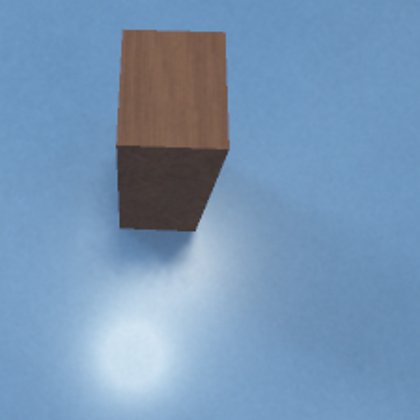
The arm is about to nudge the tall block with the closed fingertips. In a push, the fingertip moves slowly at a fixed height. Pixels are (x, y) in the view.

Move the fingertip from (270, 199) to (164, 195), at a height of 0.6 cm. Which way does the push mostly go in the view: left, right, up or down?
left

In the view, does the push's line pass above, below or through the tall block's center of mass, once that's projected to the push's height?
Below it

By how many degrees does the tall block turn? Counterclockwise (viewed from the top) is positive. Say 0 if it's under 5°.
-20
